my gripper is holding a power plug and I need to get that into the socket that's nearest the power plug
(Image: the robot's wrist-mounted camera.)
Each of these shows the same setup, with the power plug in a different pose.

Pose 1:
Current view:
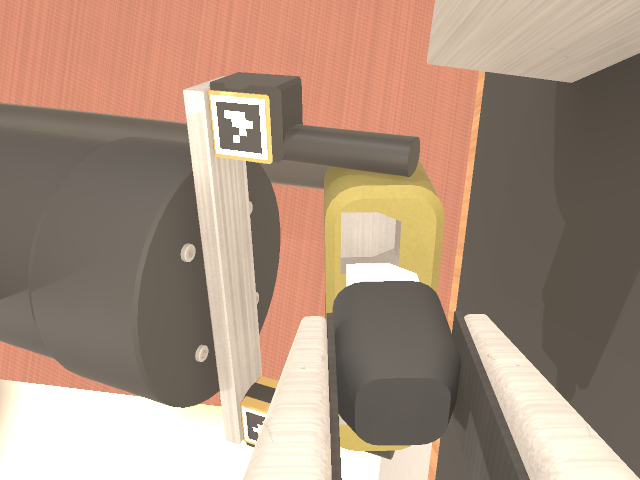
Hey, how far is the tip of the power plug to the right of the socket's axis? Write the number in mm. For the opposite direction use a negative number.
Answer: 0.0

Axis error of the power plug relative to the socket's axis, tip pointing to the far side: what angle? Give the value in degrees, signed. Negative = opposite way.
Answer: 0
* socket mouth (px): (370, 243)

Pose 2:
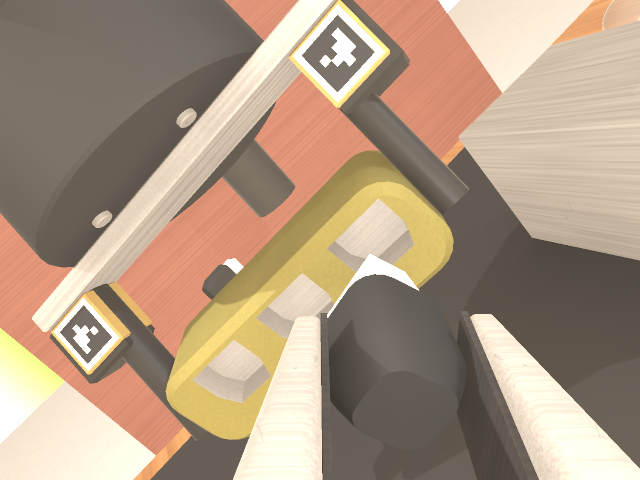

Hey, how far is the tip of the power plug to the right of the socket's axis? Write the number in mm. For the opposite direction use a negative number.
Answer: -2.5

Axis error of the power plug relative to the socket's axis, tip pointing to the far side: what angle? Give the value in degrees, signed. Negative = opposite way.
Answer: -1
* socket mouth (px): (374, 243)

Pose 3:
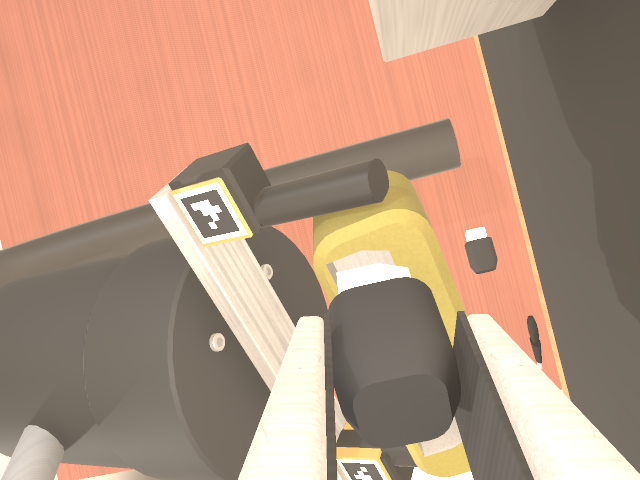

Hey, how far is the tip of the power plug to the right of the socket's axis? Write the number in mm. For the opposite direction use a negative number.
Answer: 1.5

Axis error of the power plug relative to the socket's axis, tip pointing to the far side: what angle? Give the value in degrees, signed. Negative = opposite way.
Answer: 0
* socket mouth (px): (368, 282)

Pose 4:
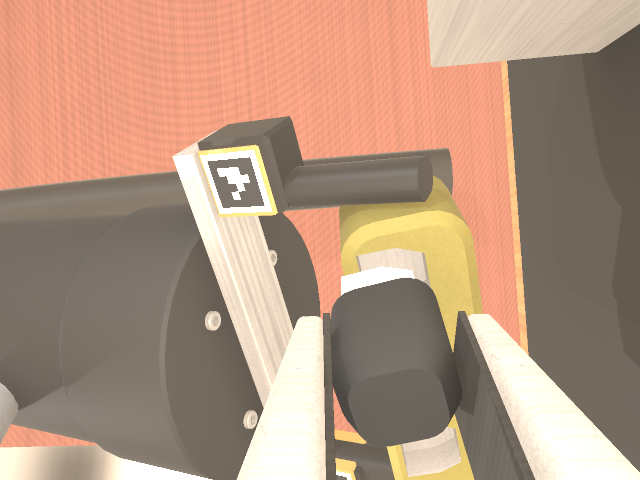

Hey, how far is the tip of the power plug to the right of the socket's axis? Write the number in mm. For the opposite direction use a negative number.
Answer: -2.9

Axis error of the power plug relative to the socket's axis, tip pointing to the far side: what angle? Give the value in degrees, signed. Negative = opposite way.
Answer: 2
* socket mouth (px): (395, 282)
